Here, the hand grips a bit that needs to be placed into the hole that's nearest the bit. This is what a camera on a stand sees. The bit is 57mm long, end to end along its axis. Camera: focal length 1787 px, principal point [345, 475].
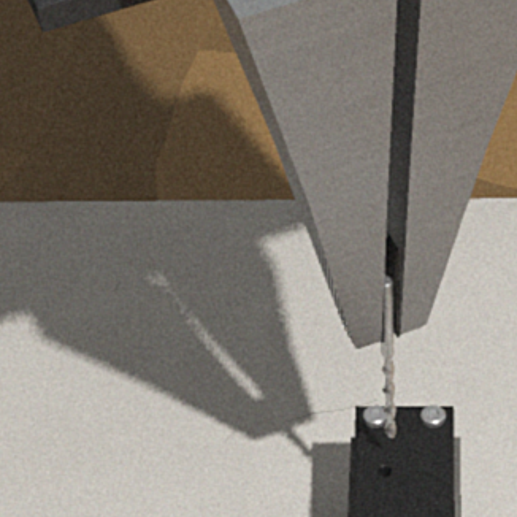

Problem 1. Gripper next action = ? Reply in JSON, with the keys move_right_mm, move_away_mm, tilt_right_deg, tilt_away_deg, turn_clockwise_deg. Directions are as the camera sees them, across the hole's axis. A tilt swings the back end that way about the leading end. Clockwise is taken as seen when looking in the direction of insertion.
{"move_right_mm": -1.6, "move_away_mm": -2.4, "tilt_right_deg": 0, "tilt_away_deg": 4, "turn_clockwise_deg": 0}
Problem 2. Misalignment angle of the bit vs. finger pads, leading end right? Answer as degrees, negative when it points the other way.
0
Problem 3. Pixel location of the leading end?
[389, 434]
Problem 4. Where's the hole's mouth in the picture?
[384, 470]
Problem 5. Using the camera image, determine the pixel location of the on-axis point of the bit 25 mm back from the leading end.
[388, 371]
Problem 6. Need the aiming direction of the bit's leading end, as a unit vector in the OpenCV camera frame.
[0.04, 0.59, 0.81]
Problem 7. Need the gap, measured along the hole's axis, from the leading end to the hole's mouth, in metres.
0.011
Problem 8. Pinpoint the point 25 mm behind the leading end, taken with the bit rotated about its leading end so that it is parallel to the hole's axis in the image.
[387, 366]
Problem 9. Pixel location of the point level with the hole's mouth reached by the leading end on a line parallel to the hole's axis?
[390, 463]
